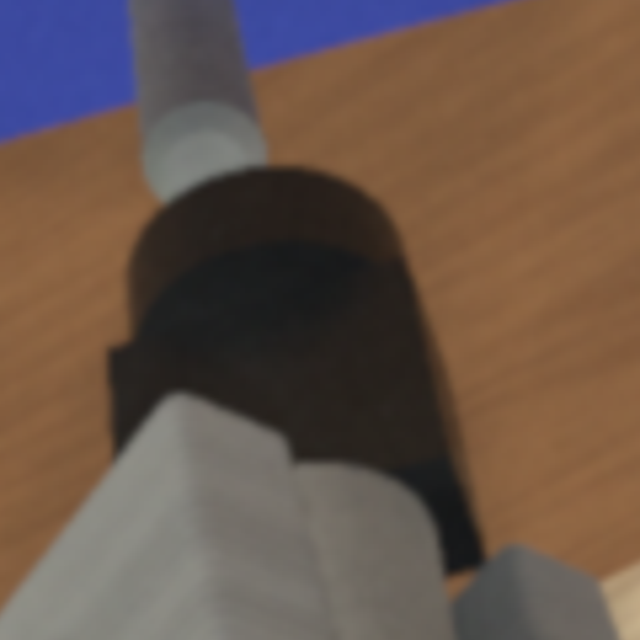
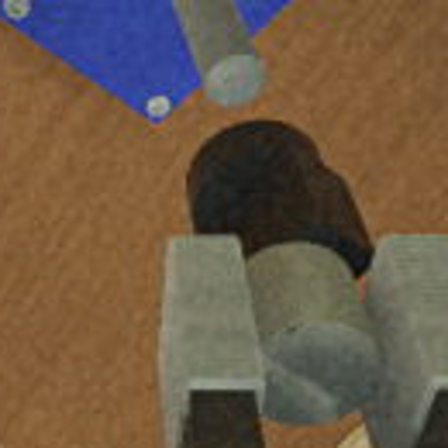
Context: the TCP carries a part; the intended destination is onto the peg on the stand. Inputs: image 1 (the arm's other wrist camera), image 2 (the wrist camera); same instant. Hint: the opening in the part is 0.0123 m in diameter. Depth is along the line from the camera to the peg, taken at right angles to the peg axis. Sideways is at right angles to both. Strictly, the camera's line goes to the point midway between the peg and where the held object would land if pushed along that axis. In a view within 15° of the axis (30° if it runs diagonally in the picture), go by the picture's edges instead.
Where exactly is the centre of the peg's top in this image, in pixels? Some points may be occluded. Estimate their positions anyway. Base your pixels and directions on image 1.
(206, 168)

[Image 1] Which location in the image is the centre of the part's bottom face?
(266, 277)

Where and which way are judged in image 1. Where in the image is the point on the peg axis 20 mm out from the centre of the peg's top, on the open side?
(221, 271)

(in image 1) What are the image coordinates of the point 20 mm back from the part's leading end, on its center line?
(291, 446)

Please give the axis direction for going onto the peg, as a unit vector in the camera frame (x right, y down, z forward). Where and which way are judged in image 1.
[0.08, -0.60, 0.80]

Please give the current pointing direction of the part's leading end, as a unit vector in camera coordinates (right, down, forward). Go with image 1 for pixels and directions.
[0.04, -0.74, 0.67]

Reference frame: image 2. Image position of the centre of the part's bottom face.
(253, 179)

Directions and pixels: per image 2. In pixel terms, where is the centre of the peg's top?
(238, 87)

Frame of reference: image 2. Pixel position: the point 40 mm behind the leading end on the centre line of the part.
(299, 333)

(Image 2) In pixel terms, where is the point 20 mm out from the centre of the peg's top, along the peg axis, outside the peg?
(267, 157)

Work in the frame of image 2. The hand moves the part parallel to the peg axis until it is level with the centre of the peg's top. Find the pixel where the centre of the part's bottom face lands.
(222, 100)

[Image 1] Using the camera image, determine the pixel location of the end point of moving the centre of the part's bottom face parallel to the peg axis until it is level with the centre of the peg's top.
(245, 160)

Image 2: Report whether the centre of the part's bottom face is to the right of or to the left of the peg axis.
left

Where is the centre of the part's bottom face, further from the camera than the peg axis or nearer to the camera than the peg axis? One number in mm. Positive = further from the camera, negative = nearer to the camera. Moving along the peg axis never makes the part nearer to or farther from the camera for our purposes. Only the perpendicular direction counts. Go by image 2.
1.3

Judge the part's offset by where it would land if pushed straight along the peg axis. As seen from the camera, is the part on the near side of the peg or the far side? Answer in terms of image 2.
far

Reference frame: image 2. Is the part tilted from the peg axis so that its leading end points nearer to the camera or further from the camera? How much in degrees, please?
further, 11°

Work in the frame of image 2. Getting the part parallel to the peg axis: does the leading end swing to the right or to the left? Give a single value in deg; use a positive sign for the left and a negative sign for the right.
2

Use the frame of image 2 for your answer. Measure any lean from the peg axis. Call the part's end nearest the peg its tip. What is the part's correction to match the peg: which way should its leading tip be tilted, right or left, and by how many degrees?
Left, 2 degrees

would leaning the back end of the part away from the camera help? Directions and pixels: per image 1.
no

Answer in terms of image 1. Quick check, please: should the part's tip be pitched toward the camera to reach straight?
No
